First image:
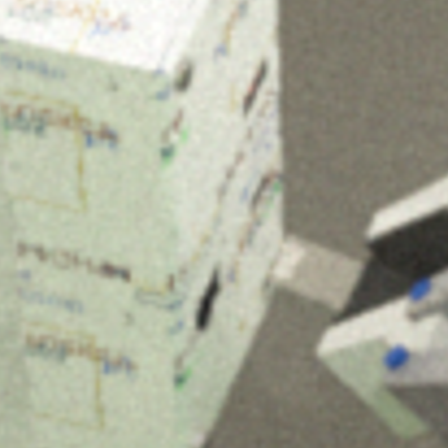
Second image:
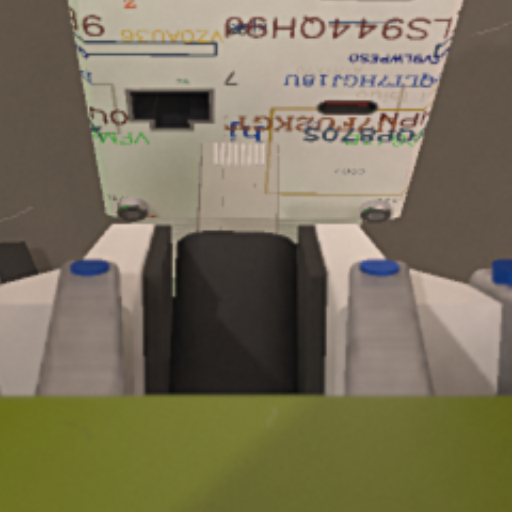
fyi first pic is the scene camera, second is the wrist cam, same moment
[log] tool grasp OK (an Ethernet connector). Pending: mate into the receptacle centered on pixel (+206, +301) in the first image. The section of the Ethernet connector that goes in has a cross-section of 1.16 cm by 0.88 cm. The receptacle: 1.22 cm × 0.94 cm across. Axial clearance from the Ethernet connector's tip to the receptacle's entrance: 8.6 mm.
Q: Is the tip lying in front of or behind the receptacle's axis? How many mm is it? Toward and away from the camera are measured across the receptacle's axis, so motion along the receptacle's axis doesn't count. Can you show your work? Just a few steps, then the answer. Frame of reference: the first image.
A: The first image: tip at (273, 267), receptacle at (206, 301)
The second image: tip at (239, 149), receptacle at (170, 105)
Let g be the gap along the axis, d the offset away from the first image's camera, and s the offset downward in the first image
s ≈ -8.4 mm
In the first image it looks 10.0 mm out along the axis: 0.97 g + 0.25 d = 10.0
In the second image it looks 10.8 mm across the axis (right is positive): 0.7 d - 0.71 s = 10.8
Solving: g = 8.5 mm, d = 6.9 mm
Answer: Behind, 6.9 mm
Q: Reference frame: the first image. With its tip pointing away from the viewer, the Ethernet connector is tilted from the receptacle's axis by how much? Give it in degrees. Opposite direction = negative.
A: -7
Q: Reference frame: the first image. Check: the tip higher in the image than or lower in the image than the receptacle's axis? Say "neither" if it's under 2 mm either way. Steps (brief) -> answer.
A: Tip at (273, 267), receptacle at (206, 301)
Gap along the axis ≈ 8.6 mm
Pushed straight in, it lands at (227, 257)
Its miss has a component of 47.6 px toward the top of the picture
Scale that way ≈ 5.65 px/mm
Offset = 47.6 / 5.65 = 8.4 mm
Answer: Higher
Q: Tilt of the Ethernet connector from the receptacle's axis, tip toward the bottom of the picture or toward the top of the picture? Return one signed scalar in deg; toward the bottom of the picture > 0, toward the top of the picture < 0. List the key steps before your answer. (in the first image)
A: Tip at (273, 267)
10 mm back along its center line: (325, 288)
If it were straight, that would be at (326, 280)
The difference has a component of 8.0 px toward the bottom of the picture
At about 5.63 px/mm, that's 8.0 / 5.63 = 1.4 mm
Its back end leans asin(1.4 / 10) = 8° that way, so its tip points toward the top of the picture
Answer: -8
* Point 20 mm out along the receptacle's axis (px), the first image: (315, 326)
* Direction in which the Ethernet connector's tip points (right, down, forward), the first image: [-0.93, -0.36, 0.02]
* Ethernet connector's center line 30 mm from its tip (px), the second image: (234, 346)
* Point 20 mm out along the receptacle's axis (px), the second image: (165, 214)
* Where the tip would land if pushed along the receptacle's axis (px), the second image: (239, 105)
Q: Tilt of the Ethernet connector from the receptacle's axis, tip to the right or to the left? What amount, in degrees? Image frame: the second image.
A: Right, 1 degree
